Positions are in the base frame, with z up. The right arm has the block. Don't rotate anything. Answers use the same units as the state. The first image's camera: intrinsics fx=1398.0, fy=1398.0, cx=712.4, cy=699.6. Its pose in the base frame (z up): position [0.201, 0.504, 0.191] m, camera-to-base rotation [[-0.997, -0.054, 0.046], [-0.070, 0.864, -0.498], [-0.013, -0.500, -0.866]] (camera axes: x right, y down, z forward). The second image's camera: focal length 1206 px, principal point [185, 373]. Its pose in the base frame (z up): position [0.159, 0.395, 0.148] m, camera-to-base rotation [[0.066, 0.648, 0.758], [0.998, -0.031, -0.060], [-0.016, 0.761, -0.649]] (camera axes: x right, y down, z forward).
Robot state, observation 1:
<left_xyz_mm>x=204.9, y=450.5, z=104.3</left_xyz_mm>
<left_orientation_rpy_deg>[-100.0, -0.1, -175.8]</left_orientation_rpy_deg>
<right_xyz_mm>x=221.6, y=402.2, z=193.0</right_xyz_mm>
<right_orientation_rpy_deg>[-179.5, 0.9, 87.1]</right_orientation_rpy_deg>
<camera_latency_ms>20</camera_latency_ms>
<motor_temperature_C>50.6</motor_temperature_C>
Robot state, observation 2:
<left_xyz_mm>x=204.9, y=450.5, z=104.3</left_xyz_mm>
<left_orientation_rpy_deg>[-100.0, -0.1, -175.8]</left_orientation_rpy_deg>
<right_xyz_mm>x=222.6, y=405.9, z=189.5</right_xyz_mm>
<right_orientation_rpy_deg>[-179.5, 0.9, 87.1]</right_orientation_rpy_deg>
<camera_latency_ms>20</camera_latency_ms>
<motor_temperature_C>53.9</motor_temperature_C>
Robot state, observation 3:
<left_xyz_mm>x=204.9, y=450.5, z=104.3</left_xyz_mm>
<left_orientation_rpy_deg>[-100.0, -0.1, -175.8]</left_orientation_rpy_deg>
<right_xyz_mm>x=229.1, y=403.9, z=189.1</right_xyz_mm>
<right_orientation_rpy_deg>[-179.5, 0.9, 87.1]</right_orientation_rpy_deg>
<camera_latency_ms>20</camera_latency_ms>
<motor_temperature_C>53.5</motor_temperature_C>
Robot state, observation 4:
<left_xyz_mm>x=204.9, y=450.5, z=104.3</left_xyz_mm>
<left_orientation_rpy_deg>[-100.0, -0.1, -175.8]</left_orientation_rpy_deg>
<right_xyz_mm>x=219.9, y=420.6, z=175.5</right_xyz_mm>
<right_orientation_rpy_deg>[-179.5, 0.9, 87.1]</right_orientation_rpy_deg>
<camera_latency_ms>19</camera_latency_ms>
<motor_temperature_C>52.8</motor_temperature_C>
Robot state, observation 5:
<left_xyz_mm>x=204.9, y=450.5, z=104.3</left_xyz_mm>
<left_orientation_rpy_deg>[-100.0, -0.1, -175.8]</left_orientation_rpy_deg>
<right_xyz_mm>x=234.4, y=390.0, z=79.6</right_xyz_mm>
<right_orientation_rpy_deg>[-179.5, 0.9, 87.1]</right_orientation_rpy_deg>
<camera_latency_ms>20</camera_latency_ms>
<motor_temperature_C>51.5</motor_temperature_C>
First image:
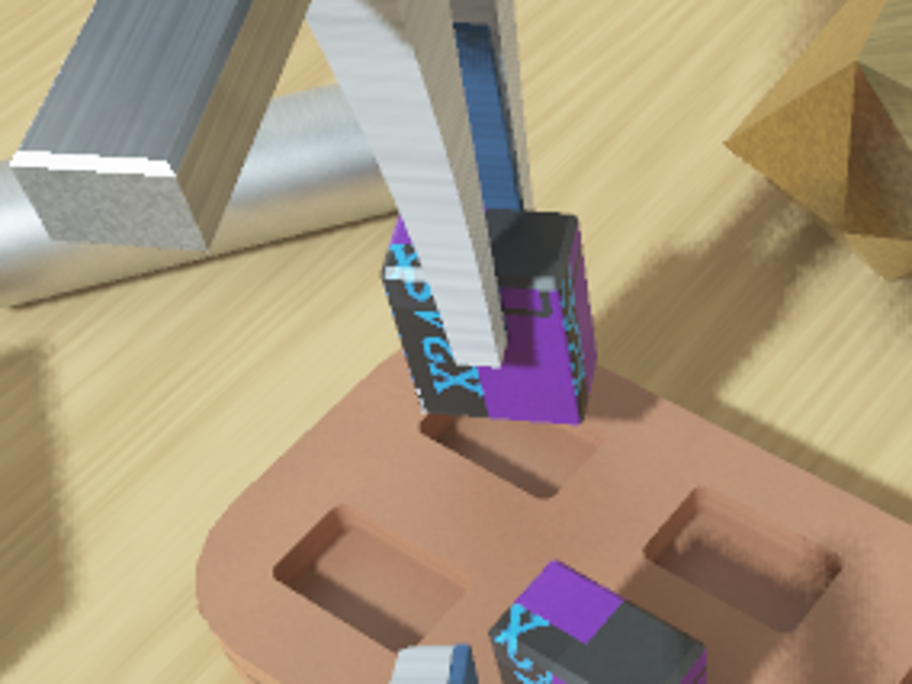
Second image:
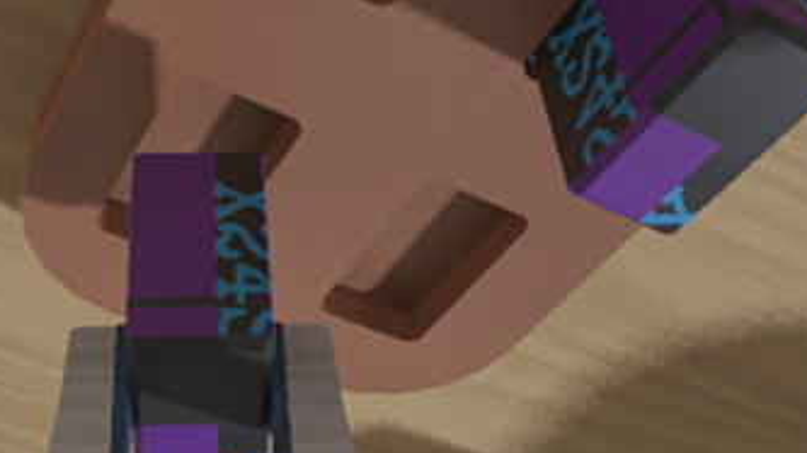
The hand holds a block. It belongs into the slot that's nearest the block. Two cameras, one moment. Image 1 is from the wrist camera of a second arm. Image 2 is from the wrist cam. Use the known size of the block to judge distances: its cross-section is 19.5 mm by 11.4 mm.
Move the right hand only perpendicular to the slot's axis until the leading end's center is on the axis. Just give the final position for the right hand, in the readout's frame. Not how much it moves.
x=235.6, y=389.5, z=79.6
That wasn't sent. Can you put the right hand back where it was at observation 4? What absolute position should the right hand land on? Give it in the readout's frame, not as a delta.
x=219.9, y=420.6, z=175.5
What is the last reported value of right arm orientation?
[-179.5, 0.9, 87.1]
